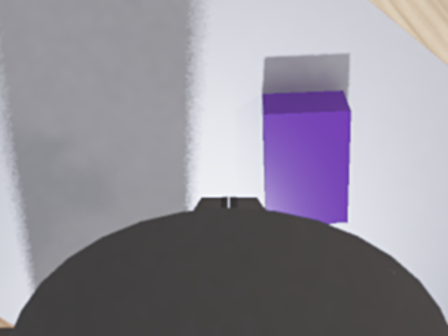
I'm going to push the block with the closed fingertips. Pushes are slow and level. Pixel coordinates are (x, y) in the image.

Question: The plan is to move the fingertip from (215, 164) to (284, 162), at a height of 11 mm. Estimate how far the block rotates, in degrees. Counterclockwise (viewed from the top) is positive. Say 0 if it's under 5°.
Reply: 0
